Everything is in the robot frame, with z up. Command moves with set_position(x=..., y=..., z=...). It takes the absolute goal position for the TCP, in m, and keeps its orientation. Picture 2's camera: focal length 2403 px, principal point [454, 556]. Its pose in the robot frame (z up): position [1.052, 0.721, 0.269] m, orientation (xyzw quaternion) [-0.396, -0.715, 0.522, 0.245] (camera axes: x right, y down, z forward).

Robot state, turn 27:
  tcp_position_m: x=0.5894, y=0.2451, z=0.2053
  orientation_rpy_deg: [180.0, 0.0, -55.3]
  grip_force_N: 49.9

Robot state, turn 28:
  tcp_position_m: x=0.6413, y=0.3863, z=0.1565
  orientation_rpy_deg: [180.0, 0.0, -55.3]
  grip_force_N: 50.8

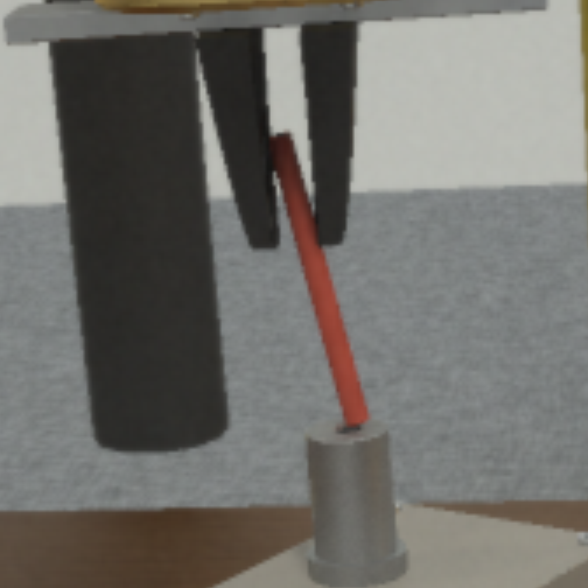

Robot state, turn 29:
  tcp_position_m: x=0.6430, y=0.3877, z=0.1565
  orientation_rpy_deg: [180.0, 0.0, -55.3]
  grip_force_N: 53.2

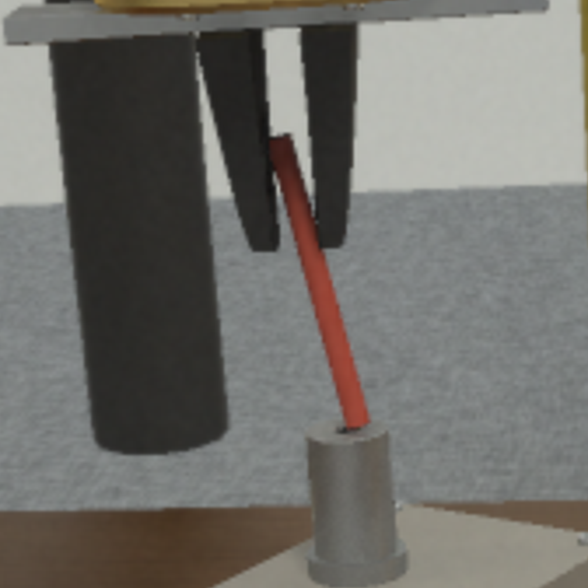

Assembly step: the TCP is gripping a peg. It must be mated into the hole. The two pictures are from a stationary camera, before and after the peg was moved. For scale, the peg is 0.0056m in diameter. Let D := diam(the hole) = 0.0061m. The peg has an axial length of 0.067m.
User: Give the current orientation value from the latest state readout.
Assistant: [180.0, 0.0, -55.3]
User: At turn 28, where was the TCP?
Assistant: x=0.6413, y=0.3863, z=0.1565
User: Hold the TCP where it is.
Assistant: set_position(x=0.6430, y=0.3877, z=0.1565)
